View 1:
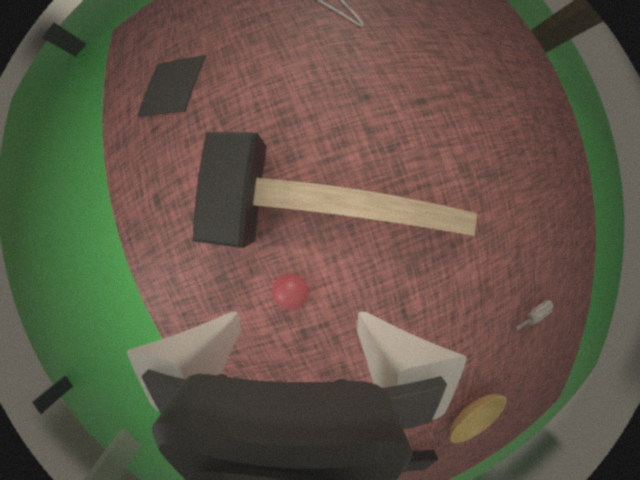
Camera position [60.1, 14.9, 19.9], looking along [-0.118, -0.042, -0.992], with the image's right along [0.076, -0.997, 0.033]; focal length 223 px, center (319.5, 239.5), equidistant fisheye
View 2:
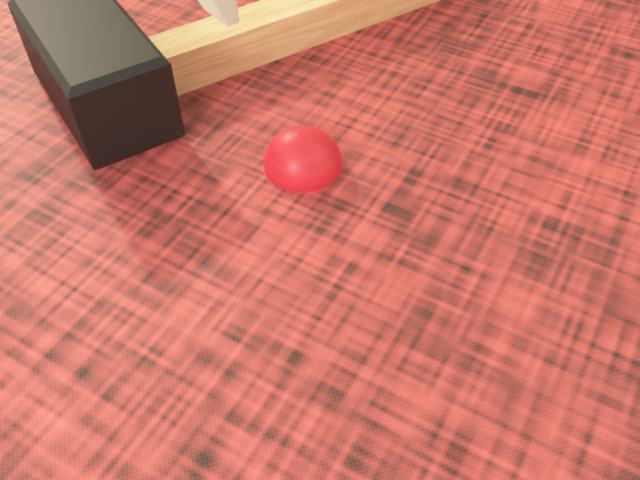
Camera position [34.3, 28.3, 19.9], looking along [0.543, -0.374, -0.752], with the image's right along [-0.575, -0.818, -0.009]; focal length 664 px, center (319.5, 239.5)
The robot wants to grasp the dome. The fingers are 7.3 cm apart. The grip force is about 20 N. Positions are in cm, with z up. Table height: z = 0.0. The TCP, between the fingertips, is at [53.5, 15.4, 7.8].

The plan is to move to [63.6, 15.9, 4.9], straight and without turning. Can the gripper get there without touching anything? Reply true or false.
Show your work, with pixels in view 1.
Path of the gripper's tip: [297, 323] to [302, 161]
Height above the table: 7.8 cm to 4.9 cm
Nothing is in the way.
Answer: true

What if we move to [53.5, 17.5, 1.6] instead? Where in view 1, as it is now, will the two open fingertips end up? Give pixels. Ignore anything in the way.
[238, 287] and [320, 287]

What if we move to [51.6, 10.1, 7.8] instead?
[321, 354] and [425, 343]
